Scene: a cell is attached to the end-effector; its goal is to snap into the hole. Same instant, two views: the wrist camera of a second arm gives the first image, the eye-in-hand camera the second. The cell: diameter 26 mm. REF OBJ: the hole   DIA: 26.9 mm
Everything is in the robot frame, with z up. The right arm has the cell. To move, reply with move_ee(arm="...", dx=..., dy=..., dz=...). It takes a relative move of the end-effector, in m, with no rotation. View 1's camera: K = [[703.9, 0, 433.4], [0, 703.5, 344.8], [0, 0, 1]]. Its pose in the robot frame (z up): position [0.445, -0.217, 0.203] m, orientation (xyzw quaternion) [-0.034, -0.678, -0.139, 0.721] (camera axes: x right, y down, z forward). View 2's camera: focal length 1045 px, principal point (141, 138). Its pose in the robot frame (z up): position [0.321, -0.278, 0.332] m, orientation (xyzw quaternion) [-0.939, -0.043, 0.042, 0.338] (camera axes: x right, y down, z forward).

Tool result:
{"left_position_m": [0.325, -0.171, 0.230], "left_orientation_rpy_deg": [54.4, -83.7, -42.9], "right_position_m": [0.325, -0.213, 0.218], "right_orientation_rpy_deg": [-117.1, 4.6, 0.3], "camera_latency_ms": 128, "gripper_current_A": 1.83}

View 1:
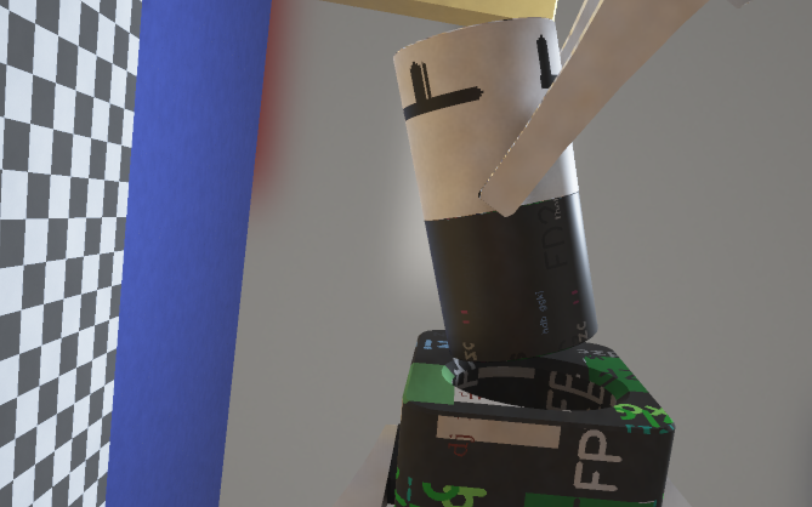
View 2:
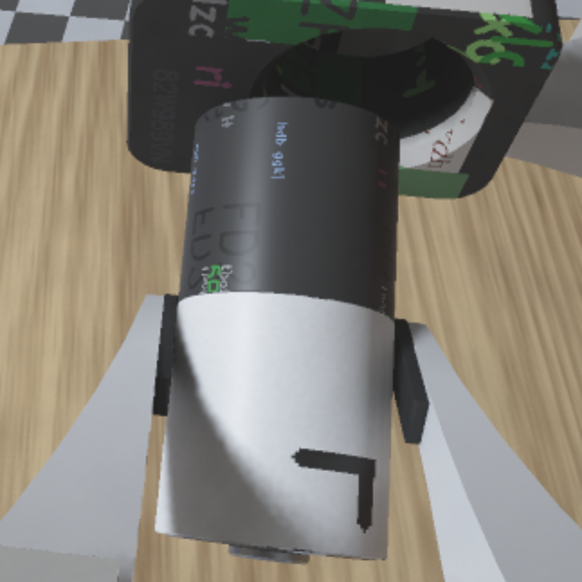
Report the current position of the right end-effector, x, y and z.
[0.325, -0.213, 0.218]

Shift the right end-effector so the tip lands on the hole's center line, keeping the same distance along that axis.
move_ee(arm="right", dx=0.009, dy=0.000, dz=0.001)
